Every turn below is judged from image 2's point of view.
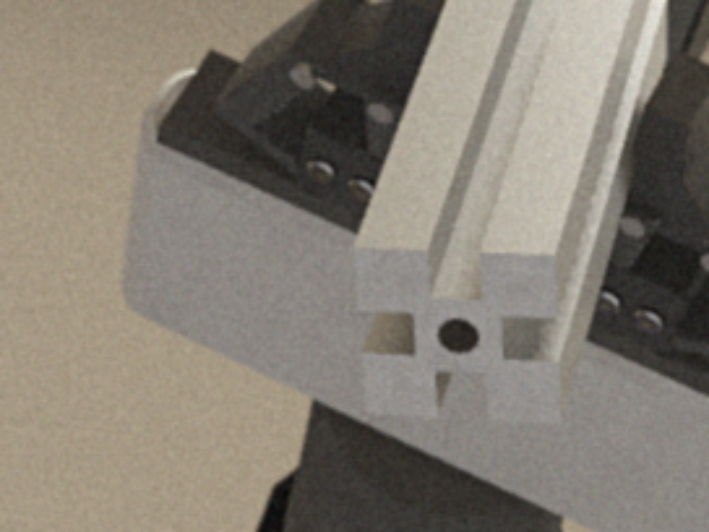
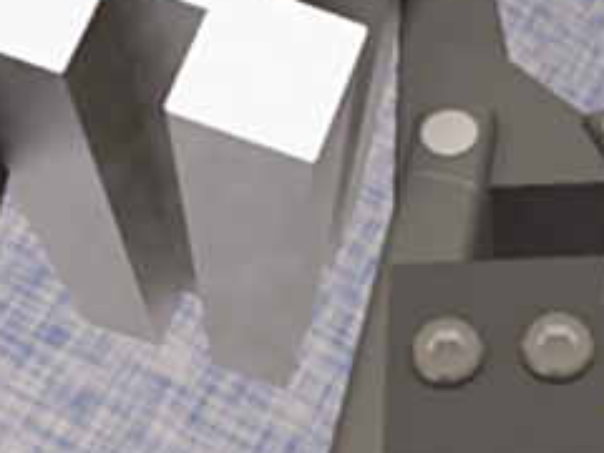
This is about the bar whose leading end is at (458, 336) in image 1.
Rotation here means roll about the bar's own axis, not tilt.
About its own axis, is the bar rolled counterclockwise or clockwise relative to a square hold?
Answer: clockwise
